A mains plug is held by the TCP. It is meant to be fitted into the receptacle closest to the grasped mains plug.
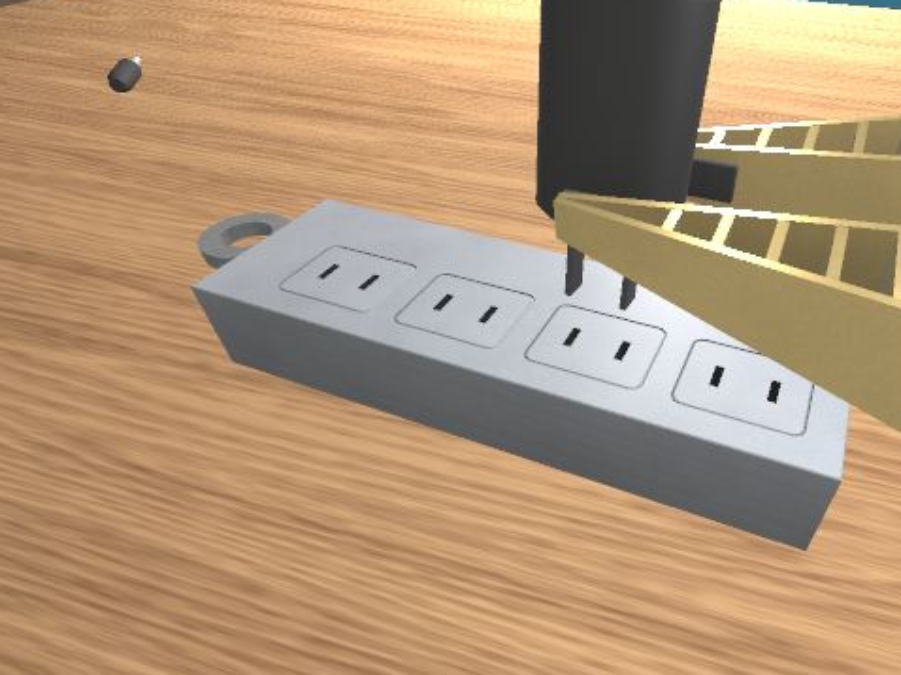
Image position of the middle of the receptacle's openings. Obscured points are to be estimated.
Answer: [596, 343]

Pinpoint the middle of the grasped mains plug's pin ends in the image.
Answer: [599, 297]

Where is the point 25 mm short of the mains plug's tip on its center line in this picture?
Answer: [611, 183]

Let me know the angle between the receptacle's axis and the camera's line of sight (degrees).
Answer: 49.5

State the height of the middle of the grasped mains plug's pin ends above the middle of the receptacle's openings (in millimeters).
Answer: 12.6

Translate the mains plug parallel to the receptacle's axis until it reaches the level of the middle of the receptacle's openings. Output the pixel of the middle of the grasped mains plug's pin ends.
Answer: [598, 341]

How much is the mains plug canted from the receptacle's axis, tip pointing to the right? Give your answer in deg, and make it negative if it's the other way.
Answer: -4.0

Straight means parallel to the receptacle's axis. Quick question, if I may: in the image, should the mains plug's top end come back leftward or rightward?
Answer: It should come back 4.0° leftward.

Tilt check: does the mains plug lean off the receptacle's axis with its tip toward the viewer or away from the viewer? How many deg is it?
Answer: 8.0 degrees toward

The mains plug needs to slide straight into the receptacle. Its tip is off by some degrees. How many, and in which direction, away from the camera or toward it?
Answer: 8.0 degrees, toward the camera.

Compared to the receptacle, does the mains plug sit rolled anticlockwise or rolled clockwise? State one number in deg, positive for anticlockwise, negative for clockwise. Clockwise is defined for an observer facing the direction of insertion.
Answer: 0.0

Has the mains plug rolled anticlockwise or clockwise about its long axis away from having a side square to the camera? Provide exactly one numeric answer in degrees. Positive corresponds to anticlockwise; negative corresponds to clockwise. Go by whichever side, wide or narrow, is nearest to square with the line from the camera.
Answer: -18.2

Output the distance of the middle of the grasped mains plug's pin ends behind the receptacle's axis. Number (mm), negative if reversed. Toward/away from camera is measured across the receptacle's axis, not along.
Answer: +1.0
